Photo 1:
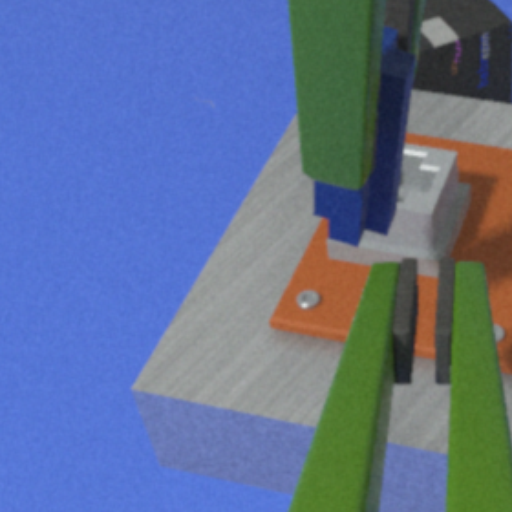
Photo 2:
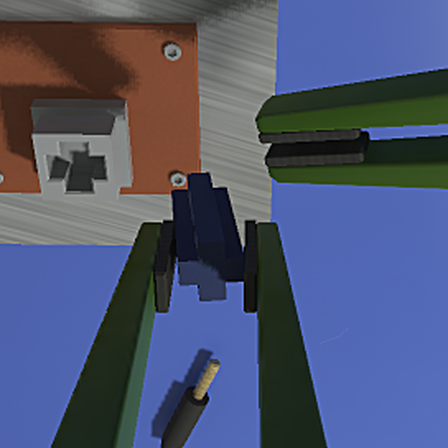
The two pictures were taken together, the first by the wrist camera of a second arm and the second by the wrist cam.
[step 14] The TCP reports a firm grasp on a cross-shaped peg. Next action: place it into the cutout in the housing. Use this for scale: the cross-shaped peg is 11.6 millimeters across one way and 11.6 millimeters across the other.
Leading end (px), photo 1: (354, 214)
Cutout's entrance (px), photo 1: (397, 174)
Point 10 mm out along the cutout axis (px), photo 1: (394, 130)
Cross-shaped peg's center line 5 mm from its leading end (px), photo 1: (356, 193)
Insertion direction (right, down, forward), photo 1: [0.00, 0.69, 0.72]
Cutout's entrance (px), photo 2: (75, 168)
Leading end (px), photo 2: (199, 198)
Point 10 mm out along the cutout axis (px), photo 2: (67, 192)
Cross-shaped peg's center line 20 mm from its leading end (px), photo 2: (206, 239)
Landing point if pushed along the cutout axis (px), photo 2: (203, 157)
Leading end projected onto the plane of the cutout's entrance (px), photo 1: (363, 291)
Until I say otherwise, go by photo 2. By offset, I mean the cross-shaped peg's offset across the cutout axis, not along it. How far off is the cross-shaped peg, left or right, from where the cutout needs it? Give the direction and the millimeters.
28 mm right
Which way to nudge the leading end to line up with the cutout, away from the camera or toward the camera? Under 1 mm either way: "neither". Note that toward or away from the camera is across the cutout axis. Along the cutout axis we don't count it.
Away
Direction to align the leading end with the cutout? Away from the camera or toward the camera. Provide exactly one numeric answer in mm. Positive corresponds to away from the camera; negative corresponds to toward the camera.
+10
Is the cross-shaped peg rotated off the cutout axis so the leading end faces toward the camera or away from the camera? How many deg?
12° away
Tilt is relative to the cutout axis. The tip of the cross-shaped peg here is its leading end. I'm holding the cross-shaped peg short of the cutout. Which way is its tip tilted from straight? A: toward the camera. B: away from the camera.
B
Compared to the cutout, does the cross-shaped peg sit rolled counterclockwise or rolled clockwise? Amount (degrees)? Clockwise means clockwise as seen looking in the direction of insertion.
1° counterclockwise
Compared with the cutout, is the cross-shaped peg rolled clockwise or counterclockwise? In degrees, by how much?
1° counterclockwise
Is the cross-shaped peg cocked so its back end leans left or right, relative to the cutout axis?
Right
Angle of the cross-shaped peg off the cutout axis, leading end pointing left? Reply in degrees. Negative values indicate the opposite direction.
+4
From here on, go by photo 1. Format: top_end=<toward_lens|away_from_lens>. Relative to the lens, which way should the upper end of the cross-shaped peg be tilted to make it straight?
top_end=away_from_lens
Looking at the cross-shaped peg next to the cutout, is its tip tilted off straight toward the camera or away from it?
Its tip is tilted off away from the camera.
